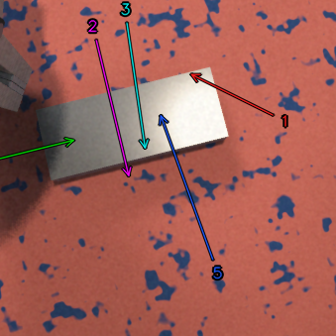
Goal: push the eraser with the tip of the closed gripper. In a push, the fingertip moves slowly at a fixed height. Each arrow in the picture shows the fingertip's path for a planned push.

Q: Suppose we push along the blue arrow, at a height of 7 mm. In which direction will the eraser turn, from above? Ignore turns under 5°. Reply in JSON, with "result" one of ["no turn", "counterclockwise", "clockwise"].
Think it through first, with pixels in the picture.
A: The push goes from [212, 259] to [160, 115].
In the picture, it goes mostly up.
The center of mass is at [132, 125].
The push's line passes right of the center of mass.
Pushing up, right of the center of mass, turns it counterclockwise.
Answer: {"result": "counterclockwise"}
